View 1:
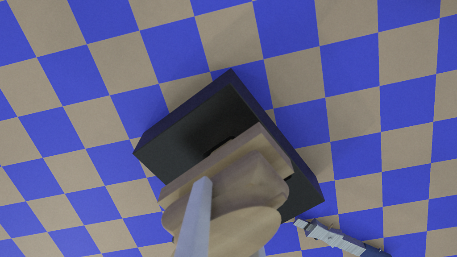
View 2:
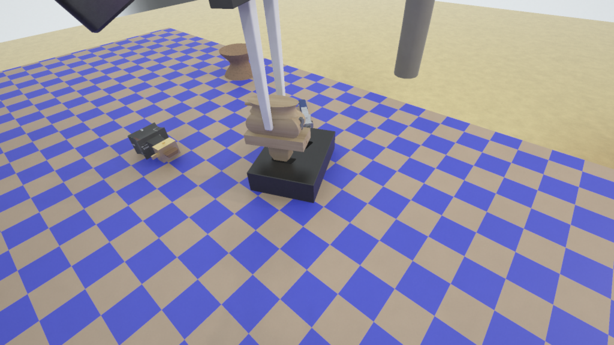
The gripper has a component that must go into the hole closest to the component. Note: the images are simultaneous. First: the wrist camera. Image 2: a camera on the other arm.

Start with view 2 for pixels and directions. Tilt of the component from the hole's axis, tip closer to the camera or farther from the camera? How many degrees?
1 degree closer
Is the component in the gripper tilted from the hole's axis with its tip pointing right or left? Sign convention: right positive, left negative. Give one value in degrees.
+1
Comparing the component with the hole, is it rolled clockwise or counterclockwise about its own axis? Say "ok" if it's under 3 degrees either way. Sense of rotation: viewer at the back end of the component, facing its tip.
ok
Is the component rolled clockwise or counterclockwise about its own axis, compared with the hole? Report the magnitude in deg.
1 degree counterclockwise
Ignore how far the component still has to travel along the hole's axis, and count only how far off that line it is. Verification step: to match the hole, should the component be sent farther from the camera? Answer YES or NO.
NO
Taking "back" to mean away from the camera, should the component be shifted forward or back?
forward
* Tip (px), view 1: [224, 149]
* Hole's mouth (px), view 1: [221, 151]
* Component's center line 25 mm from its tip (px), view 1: [224, 177]
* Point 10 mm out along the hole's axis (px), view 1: [220, 161]
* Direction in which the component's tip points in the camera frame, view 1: [0.00, -0.45, 0.89]
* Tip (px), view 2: [281, 158]
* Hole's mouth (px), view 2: [282, 159]
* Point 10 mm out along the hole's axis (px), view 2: [282, 151]
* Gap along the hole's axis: 0.4 mm
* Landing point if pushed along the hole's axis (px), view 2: [281, 159]
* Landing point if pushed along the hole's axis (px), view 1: [224, 149]
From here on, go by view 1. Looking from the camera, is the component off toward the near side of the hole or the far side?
Near side
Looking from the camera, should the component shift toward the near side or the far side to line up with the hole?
Far side
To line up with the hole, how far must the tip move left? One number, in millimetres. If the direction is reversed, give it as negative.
+1.5
